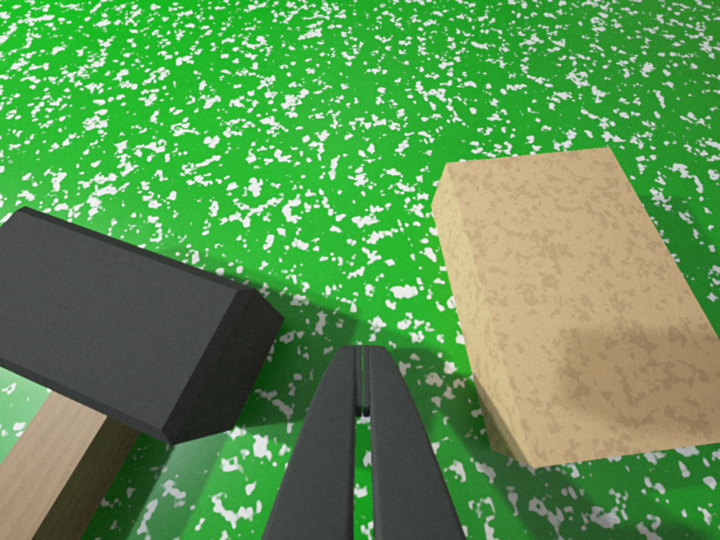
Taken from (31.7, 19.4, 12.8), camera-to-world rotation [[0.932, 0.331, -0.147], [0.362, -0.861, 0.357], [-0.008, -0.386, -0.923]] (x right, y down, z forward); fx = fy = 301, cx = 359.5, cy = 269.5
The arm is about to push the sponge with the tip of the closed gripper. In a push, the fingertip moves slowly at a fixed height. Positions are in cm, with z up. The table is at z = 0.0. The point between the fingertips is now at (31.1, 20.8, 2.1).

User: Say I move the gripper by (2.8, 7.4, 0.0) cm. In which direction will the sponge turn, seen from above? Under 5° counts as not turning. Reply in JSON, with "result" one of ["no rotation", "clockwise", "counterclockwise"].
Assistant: {"result": "clockwise"}
